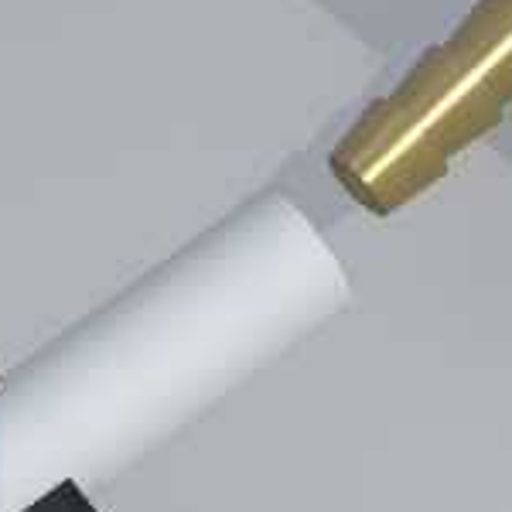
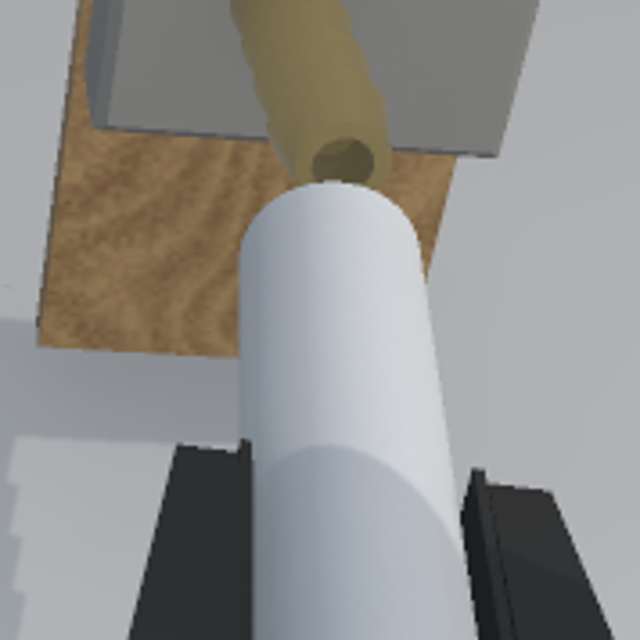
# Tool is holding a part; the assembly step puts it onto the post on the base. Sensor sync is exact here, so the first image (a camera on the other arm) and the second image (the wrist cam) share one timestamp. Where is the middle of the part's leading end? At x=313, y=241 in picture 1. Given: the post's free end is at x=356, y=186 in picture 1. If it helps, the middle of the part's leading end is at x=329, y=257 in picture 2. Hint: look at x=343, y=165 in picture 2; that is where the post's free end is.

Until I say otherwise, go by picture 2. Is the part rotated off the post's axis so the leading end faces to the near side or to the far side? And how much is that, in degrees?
Far side, 3.7°
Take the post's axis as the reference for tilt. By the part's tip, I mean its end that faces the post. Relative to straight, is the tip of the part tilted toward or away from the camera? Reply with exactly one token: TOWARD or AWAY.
AWAY
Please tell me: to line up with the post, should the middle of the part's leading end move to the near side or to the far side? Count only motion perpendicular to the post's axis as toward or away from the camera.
Near side
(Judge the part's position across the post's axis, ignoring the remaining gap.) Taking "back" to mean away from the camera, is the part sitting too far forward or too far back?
too far back
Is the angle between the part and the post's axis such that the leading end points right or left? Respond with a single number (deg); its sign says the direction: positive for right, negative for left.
7.0
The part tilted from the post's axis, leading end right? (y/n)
Yes
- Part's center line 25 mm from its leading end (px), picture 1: x=51, y=433
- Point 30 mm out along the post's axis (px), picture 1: x=70, y=459
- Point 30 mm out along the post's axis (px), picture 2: x=447, y=457
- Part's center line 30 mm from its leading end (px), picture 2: x=351, y=567
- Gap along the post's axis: 4.6 mm
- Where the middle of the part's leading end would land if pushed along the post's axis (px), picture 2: x=317, y=220
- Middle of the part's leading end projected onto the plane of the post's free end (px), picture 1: x=354, y=202
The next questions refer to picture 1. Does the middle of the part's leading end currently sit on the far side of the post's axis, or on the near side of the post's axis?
Far side
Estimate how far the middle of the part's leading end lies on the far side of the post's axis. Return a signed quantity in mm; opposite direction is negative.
4.2
